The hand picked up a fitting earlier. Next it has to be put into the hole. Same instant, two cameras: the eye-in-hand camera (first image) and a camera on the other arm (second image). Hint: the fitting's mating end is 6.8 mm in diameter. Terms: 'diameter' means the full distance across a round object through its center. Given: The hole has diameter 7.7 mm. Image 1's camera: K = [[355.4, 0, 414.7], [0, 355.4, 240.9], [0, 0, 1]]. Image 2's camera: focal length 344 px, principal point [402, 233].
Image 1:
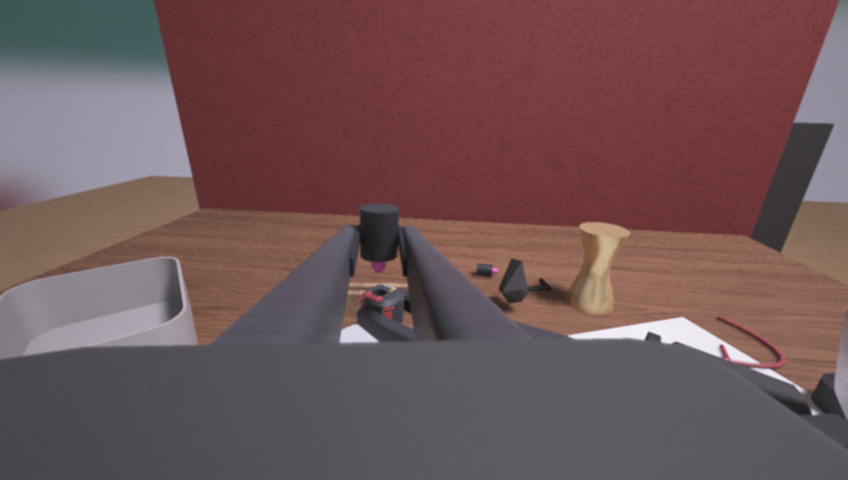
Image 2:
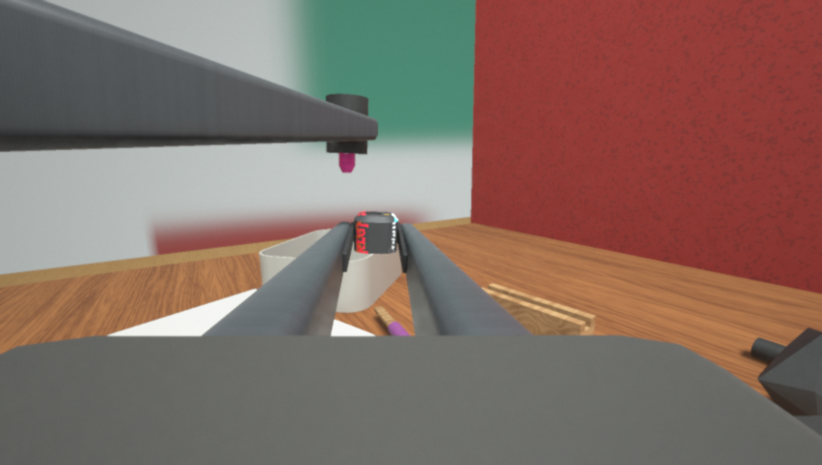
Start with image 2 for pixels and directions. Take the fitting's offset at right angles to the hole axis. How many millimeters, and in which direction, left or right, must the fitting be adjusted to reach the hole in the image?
11.8 mm, right
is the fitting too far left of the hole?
yes
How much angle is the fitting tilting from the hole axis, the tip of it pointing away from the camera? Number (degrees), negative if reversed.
0
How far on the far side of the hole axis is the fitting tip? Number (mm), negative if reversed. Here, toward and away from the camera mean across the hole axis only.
-8.3
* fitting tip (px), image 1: [378, 271]
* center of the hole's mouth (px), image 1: [379, 292]
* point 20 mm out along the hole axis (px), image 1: [379, 255]
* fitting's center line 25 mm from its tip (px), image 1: [379, 218]
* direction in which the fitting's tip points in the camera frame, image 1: [-0.05, 0.95, 0.32]
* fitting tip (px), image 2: [346, 172]
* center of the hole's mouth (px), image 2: [373, 213]
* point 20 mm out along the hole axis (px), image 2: [374, 168]
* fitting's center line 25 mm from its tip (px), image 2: [347, 109]
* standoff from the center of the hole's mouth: 18.2 mm
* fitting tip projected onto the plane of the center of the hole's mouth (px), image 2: [346, 215]
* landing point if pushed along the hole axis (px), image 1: [378, 306]
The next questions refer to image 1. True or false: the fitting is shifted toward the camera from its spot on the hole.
True
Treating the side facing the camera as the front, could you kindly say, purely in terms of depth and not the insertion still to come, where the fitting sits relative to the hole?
In front of it
